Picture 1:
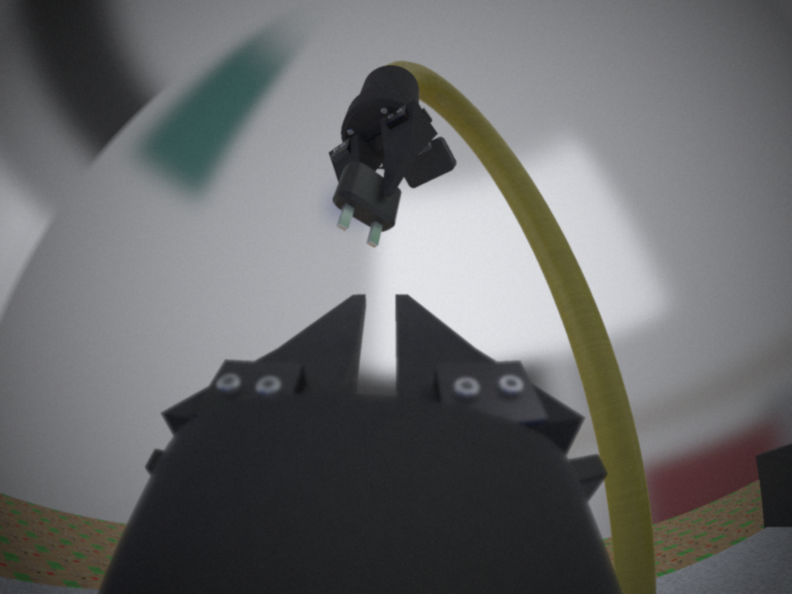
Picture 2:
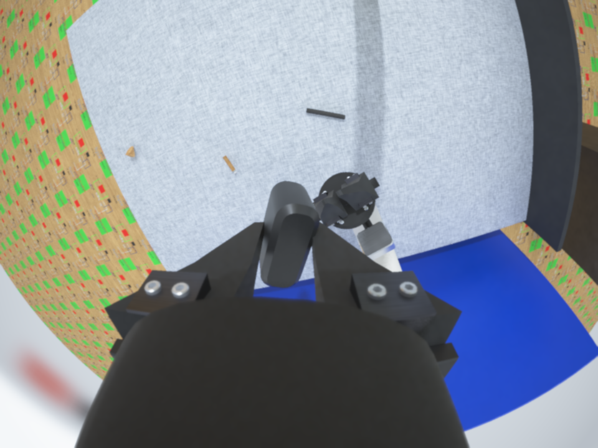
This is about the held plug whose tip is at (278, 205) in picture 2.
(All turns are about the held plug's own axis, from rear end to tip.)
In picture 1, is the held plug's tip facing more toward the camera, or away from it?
toward

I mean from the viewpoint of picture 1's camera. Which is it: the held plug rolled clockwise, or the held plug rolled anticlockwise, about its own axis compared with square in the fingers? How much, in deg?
anticlockwise, 16°

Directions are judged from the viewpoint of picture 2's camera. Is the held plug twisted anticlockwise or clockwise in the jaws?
clockwise

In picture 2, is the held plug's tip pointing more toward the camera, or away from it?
away
